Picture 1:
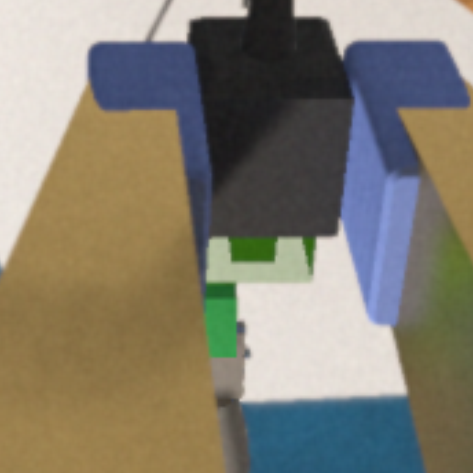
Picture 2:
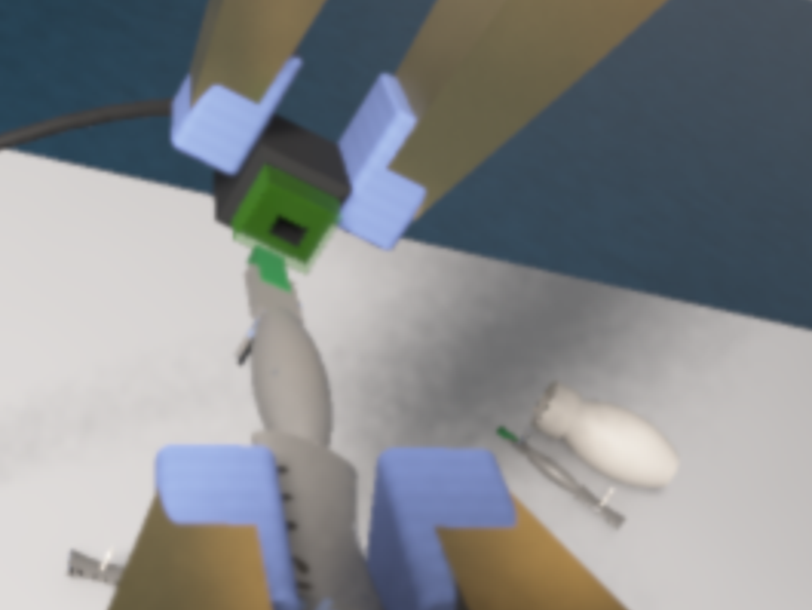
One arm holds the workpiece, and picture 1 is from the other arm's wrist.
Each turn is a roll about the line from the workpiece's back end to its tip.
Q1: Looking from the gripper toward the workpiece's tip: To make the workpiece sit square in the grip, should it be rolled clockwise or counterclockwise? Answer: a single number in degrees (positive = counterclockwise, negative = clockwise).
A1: 25
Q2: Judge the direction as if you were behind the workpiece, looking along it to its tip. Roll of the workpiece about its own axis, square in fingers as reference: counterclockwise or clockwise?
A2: Clockwise
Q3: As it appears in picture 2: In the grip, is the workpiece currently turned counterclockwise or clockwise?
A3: Clockwise
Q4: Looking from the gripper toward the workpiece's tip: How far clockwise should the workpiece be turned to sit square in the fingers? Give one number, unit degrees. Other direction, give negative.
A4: -25
